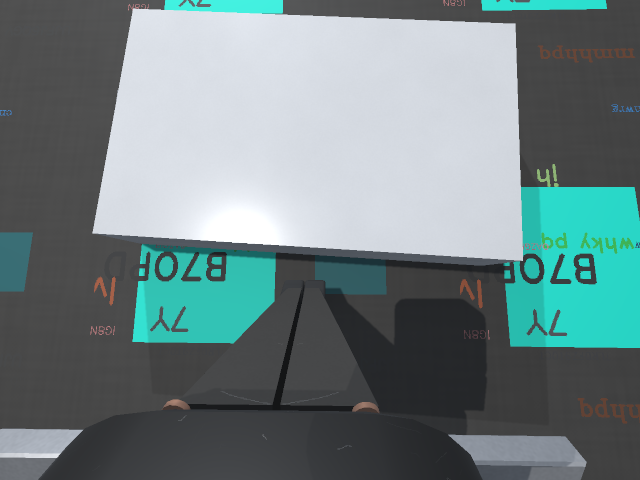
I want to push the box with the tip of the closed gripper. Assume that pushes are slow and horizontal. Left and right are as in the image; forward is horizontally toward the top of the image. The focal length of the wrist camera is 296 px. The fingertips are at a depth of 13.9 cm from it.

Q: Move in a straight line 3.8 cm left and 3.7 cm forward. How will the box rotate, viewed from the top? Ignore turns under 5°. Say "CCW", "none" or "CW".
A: CW
